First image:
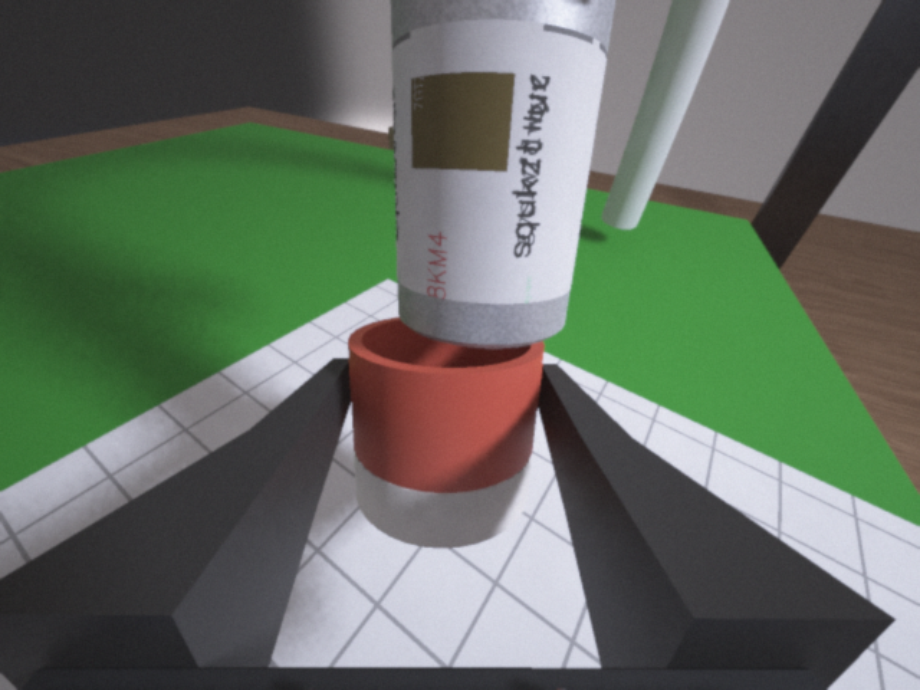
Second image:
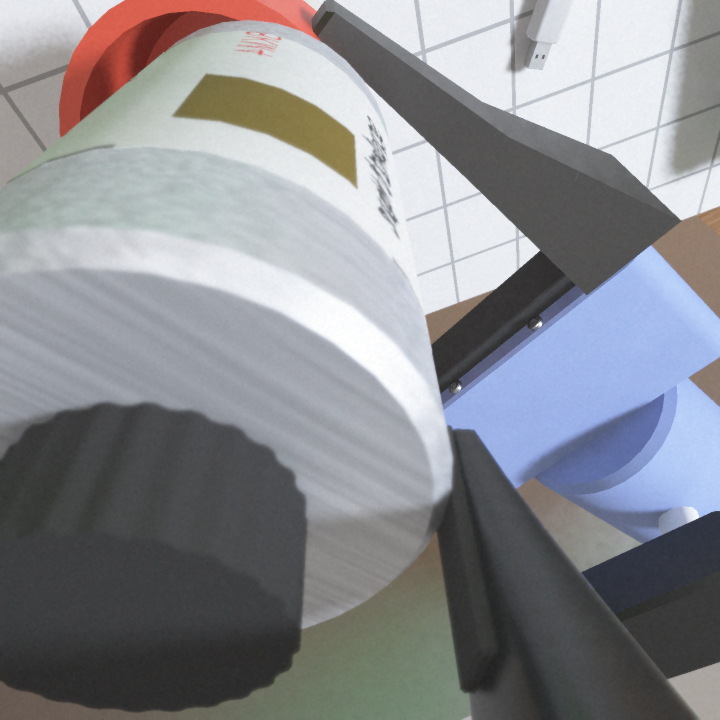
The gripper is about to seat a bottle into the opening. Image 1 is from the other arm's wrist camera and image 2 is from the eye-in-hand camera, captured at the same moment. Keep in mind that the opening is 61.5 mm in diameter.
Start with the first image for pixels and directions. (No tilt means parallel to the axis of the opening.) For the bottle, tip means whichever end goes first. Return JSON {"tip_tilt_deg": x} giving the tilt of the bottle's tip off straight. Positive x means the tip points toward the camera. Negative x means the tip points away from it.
{"tip_tilt_deg": -5}
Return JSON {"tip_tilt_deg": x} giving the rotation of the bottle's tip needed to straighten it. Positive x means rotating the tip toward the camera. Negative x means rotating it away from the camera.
{"tip_tilt_deg": 5}
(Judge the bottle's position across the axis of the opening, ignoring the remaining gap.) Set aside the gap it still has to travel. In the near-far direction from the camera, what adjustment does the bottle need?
Move it farther from the camera.
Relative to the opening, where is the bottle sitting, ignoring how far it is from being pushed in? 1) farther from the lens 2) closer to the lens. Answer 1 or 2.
2
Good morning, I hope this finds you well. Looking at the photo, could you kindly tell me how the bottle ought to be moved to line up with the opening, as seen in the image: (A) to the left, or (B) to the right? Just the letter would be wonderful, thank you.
A
